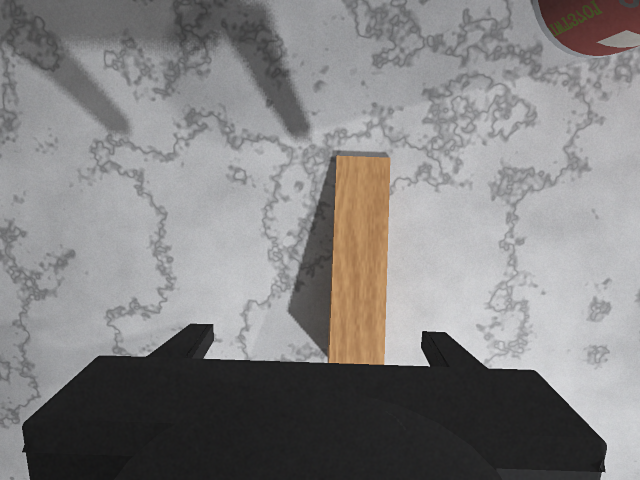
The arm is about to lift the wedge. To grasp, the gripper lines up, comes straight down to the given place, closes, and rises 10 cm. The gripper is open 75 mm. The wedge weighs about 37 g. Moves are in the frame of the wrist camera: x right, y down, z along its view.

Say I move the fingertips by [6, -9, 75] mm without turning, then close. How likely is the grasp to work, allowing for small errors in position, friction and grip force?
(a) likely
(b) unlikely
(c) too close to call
a

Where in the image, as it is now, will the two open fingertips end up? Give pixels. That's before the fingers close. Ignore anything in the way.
[260, 284] and [396, 289]

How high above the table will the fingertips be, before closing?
4 mm
